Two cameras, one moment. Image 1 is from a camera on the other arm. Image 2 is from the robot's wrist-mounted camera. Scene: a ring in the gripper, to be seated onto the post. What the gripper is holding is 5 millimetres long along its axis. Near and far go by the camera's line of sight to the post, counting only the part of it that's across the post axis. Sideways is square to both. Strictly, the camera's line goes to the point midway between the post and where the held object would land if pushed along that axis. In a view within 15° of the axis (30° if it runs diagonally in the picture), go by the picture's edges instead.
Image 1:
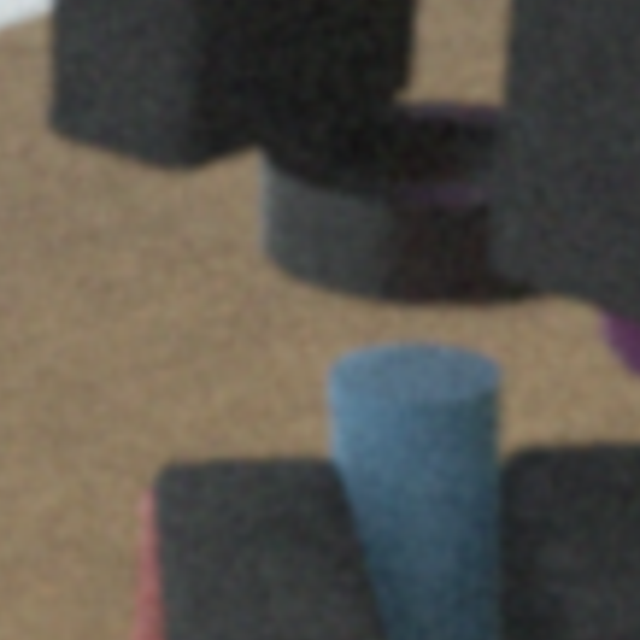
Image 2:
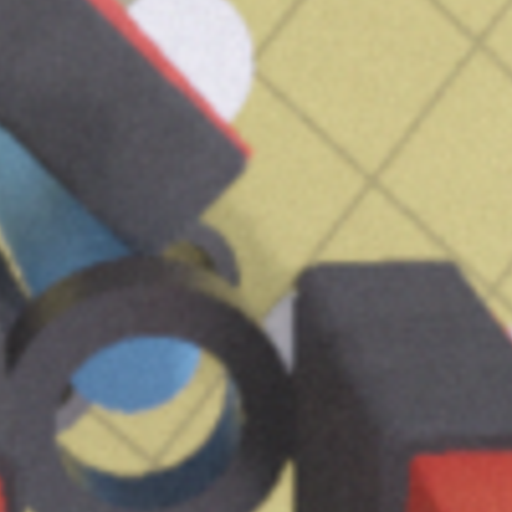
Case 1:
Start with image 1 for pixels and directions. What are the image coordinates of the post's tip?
(415, 372)

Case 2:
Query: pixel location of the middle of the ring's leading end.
(433, 248)

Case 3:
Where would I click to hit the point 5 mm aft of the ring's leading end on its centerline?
(436, 157)

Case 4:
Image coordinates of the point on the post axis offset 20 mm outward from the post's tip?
(411, 4)

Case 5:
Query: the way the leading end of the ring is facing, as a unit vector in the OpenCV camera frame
[0.01, 0.95, 0.32]

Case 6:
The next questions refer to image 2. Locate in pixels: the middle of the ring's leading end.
(134, 390)

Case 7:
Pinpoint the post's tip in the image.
(132, 349)

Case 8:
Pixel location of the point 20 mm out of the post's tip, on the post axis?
(206, 479)

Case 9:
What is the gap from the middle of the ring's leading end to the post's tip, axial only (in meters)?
0.007 m

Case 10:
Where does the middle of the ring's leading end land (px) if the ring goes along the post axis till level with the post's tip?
(110, 347)

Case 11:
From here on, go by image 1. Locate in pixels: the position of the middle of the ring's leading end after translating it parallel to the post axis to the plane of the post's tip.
(434, 379)

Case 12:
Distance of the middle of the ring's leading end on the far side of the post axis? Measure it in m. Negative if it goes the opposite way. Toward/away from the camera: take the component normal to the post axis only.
-0.001

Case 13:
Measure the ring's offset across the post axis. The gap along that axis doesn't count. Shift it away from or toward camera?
Away

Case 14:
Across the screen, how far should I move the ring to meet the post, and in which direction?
1 mm to the left

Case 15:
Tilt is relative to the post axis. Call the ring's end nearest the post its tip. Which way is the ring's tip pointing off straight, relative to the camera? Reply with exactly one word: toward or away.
away

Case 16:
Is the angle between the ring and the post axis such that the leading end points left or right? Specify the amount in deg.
left, 2 degrees

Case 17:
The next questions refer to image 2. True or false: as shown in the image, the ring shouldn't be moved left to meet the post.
True
